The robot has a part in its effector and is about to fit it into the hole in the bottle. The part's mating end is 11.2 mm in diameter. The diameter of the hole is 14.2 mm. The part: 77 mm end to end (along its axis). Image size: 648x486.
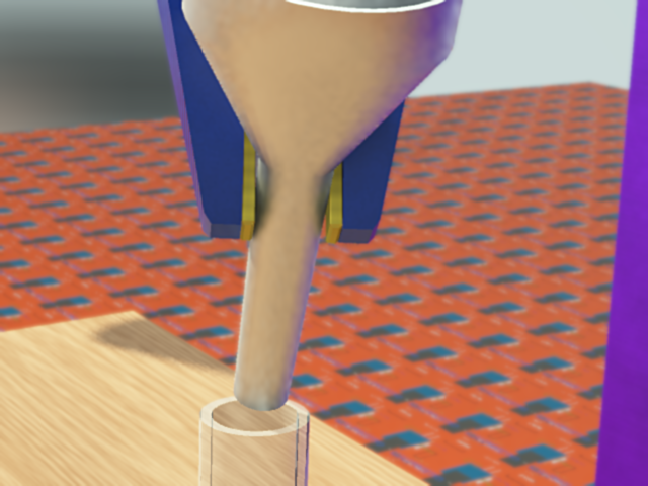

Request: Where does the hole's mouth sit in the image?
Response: (254, 414)
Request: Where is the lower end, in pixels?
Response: (260, 393)
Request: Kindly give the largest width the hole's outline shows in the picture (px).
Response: 87
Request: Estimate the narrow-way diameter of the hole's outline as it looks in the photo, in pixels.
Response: 33
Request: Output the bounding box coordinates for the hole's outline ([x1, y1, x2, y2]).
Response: [211, 399, 298, 431]
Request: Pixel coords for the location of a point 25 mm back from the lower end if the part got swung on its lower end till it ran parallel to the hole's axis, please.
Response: (264, 243)
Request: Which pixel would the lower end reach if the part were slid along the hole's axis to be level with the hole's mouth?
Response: (260, 415)
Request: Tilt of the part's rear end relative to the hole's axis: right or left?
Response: right
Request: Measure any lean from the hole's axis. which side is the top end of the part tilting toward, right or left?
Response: right
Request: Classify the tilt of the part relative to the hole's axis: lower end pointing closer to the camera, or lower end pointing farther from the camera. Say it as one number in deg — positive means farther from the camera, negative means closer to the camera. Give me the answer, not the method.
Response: +18
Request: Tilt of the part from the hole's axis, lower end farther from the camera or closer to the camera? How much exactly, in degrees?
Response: 18 degrees farther
